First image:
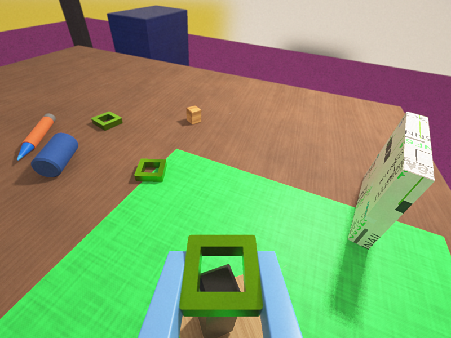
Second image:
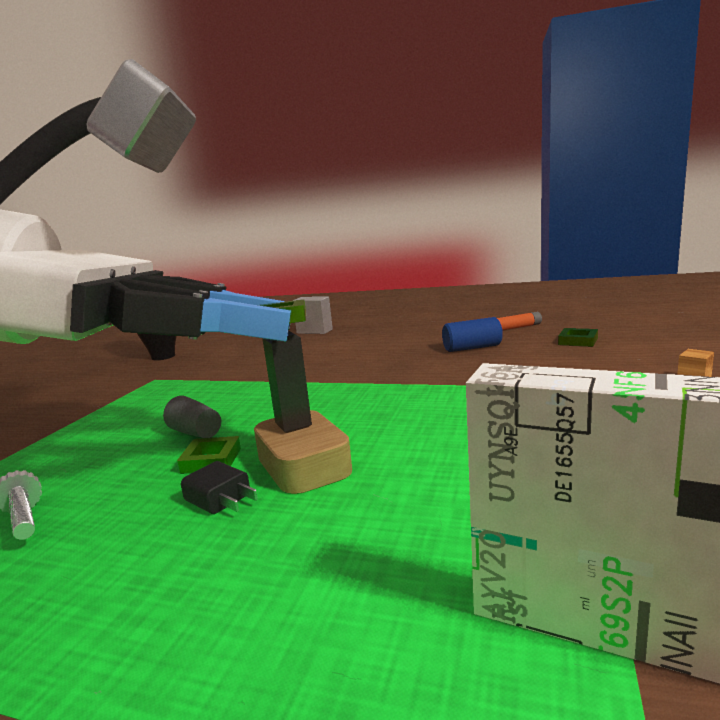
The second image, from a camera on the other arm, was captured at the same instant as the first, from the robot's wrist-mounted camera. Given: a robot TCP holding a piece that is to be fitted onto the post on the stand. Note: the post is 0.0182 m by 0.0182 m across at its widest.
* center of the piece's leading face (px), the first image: (221,276)
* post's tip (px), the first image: (219,284)
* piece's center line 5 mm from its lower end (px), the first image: (221,271)
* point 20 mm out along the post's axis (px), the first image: (221,265)
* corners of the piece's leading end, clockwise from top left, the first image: (190,244), (253,244), (261,317), (181,317)
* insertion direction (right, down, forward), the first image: [-0.07, 0.74, 0.67]
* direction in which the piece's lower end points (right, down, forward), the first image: [0.00, 0.73, 0.68]
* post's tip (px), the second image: (280,334)
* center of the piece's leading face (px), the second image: (279,320)
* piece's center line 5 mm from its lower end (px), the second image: (278,312)
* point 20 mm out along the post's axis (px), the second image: (276,301)
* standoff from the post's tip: 8.5 mm
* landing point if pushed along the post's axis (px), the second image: (281,334)
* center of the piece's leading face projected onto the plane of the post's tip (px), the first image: (220,284)
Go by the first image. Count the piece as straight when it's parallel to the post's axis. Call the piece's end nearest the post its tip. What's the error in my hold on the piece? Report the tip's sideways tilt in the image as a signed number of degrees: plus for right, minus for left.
4°
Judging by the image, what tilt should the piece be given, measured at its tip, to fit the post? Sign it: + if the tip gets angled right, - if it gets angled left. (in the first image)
-4°
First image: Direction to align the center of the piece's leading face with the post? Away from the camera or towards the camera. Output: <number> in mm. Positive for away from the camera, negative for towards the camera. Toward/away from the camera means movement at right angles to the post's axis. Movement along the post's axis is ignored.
-0.4
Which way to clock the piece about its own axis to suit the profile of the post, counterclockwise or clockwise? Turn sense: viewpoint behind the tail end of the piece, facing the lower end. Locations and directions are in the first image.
counterclockwise
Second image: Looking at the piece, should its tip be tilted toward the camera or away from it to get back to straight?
away
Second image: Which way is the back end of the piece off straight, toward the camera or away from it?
Away from the camera, by 4°.
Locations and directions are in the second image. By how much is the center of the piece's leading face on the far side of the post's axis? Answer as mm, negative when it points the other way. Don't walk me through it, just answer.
-0.8
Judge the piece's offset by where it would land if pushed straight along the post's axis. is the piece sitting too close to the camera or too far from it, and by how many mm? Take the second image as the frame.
too close to the camera, 0.8 mm
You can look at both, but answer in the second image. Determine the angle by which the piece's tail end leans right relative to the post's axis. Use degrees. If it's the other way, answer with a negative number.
0
